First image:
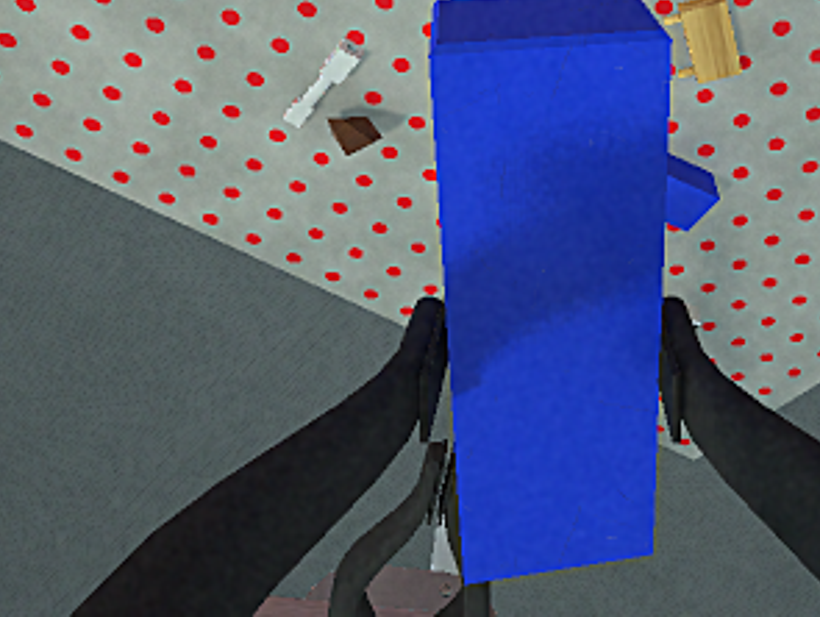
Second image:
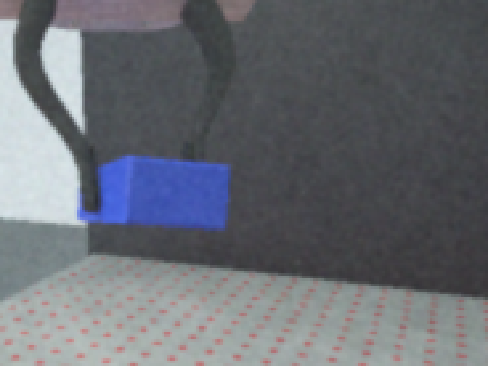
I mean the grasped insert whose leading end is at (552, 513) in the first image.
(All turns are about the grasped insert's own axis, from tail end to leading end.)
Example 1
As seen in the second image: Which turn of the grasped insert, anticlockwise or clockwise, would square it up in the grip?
Anticlockwise
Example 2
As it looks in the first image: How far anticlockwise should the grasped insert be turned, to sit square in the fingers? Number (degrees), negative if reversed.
-8
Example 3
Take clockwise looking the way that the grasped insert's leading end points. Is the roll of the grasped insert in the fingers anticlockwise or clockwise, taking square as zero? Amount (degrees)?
Anticlockwise, 8 degrees
